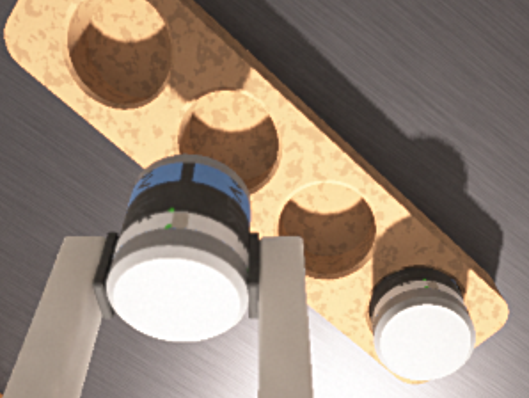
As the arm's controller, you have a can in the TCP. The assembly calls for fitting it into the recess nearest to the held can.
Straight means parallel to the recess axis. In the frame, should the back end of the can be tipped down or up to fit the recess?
up
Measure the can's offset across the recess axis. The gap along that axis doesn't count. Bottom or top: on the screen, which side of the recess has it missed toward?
bottom
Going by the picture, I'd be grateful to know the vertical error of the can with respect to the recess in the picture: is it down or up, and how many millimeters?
Down, 7.6 mm
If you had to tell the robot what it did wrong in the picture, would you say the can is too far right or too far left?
I'd say it's too far left.
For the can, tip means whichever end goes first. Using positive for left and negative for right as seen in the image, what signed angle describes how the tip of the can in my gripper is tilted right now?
6.5°
